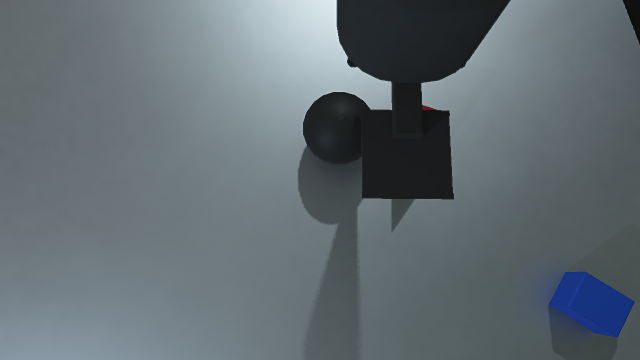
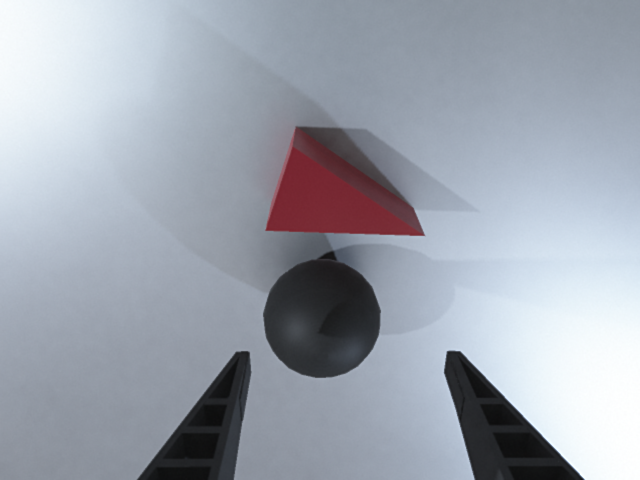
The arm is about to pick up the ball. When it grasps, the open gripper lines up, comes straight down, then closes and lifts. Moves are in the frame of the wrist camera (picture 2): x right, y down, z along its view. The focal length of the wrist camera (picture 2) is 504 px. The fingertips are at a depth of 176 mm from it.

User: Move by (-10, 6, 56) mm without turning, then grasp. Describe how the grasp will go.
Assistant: It's held firmly, and lifts cleanly.

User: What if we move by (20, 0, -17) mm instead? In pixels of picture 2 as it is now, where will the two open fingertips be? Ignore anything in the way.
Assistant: (307, 375) and (522, 374)

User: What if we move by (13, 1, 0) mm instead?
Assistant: (288, 365) and (482, 364)

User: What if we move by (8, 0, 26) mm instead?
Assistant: (280, 346) and (449, 345)

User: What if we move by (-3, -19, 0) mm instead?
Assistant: (241, 308) and (435, 308)
